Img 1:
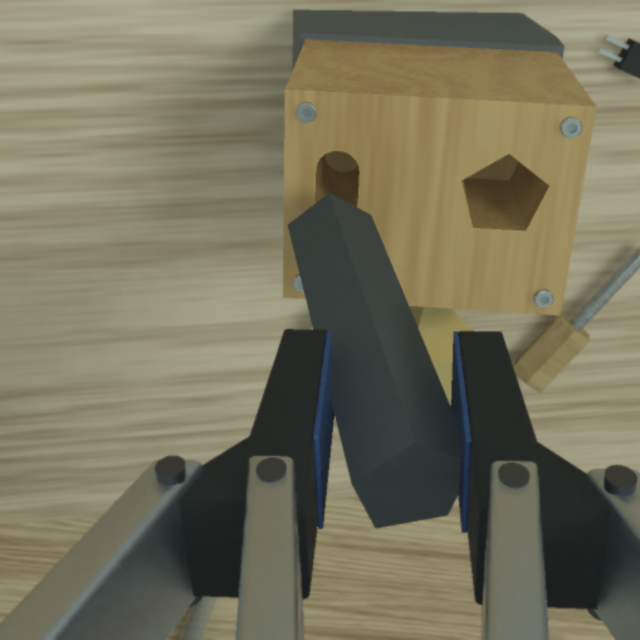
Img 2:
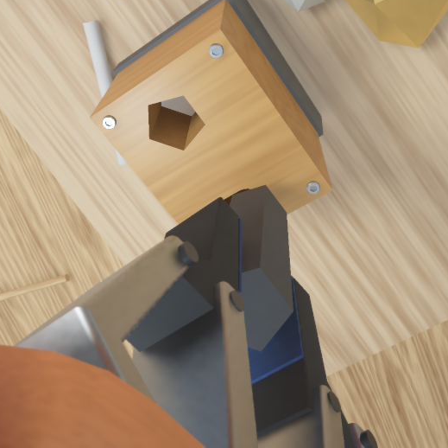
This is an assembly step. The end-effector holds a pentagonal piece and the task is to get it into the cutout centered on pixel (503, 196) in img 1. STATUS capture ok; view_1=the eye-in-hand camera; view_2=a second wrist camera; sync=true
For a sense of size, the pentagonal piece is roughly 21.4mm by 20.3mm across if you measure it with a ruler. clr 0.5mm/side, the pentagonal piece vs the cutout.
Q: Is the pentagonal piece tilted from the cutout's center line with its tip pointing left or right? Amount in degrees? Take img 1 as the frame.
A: 14° left
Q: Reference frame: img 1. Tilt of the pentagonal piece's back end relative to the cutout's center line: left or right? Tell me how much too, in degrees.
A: 14° right
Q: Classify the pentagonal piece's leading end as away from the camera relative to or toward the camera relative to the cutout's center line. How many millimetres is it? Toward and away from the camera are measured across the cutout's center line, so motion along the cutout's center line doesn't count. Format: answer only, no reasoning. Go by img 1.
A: 2.1 mm away
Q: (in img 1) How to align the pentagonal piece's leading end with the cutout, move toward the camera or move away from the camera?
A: toward
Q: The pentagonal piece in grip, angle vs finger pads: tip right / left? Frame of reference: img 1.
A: left
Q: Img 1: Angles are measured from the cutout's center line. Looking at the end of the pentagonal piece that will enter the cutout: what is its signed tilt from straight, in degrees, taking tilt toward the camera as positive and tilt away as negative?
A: 8°
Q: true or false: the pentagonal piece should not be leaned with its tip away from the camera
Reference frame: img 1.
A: false
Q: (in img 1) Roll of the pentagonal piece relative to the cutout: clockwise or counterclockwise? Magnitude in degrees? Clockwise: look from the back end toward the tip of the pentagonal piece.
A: 4° counterclockwise
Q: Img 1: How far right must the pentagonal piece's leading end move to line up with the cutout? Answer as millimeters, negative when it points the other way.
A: +44.6
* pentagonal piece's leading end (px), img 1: [330, 231]
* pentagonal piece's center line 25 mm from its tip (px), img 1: [349, 291]
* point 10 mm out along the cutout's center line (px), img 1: [508, 213]
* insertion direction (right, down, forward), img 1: [0.06, -0.40, 0.91]
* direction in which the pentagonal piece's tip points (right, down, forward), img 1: [-0.19, -0.50, 0.84]
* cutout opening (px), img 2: [173, 123]
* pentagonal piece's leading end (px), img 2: [256, 212]
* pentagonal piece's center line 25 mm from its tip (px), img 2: [254, 234]
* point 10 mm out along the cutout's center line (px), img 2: [170, 134]
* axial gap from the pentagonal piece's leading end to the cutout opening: 10.1 mm
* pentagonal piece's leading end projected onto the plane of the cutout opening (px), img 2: [256, 198]
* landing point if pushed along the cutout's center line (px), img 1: [332, 213]
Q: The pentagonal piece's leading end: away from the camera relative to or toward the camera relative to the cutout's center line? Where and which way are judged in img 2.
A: away
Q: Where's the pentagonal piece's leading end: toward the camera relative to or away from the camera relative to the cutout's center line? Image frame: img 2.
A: away
